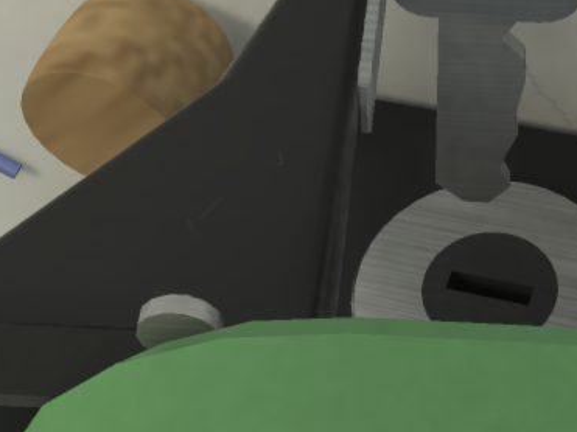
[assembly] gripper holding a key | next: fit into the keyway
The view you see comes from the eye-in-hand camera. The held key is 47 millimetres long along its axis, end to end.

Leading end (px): (476, 194)
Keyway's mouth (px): (489, 288)
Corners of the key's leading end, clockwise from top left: (464, 187), (489, 188), (488, 202), (463, 201)
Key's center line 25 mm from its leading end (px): (484, 36)
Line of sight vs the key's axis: 38°
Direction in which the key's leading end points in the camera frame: [-0.03, 0.73, 0.68]
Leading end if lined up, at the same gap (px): (485, 244)
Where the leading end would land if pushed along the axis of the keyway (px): (480, 238)

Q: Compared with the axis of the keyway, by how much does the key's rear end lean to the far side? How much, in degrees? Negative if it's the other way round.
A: -1

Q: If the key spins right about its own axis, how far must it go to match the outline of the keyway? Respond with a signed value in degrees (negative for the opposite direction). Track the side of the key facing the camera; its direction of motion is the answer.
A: -14

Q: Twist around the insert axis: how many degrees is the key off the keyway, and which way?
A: 14°, counterclockwise

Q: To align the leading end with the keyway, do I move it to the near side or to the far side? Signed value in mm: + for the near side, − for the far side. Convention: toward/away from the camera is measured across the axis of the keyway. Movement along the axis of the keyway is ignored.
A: +6.7

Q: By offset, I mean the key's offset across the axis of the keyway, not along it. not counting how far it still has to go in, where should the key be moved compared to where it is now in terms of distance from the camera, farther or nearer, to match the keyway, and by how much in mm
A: nearer, 6.7 mm

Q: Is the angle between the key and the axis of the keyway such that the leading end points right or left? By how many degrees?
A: Left, 5°

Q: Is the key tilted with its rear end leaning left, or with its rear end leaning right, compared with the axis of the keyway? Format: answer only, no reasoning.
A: Right
